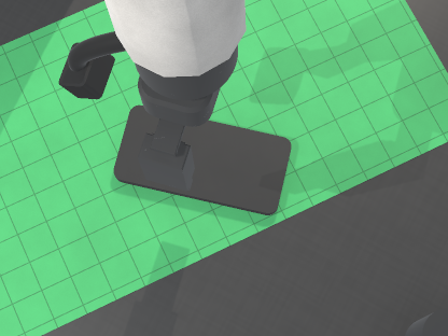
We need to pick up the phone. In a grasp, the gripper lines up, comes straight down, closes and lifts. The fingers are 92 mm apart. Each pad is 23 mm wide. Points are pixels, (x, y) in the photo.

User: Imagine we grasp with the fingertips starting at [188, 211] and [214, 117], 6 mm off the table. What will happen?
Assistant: It's held firmly, and lifts cleanly.
